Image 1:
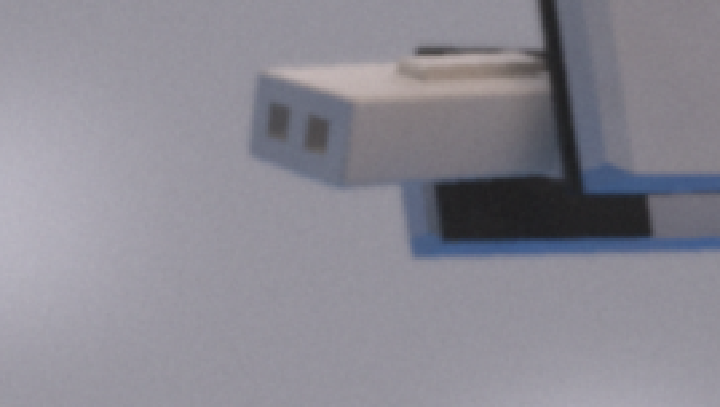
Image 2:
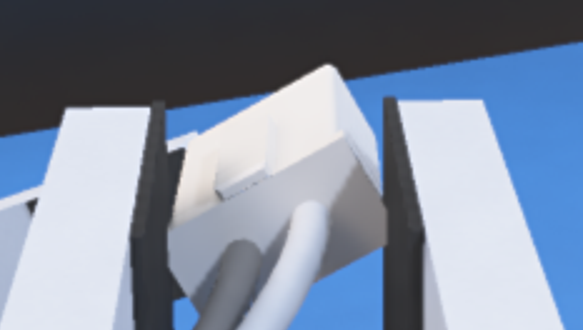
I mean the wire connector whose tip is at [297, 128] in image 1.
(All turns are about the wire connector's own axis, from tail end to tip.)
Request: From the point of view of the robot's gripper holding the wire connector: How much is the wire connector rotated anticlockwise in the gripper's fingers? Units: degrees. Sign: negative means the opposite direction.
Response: 28.8
